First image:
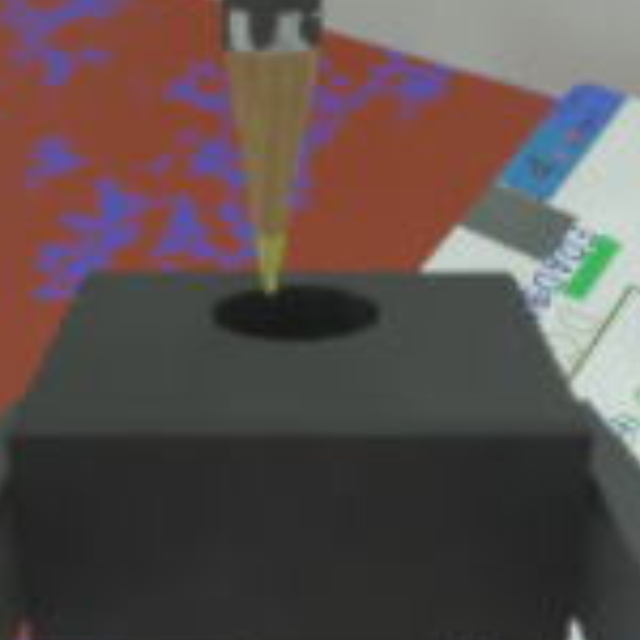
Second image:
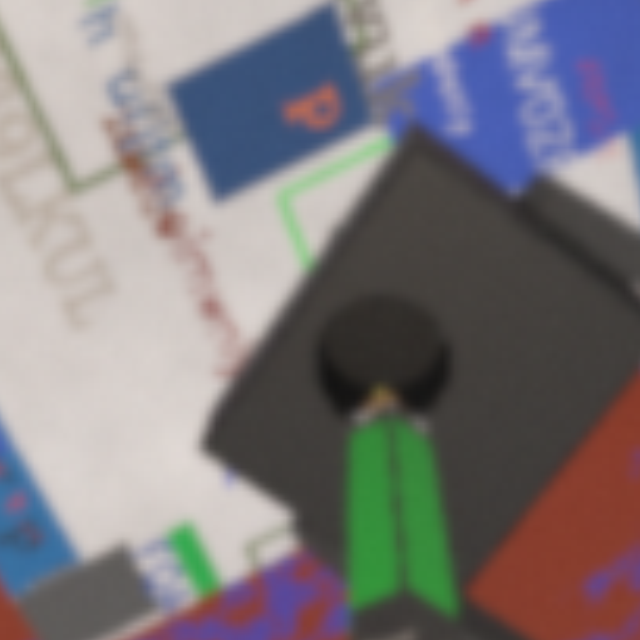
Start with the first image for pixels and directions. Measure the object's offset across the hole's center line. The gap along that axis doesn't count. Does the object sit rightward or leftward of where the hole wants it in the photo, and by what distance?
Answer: Leftward, 2 mm

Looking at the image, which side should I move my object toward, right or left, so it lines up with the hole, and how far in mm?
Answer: Right, 2 mm

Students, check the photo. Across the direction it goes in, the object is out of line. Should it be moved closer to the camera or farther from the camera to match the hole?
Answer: Farther

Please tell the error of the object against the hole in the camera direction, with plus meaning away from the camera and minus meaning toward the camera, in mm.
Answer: -2 mm

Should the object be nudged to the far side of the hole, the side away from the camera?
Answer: Yes
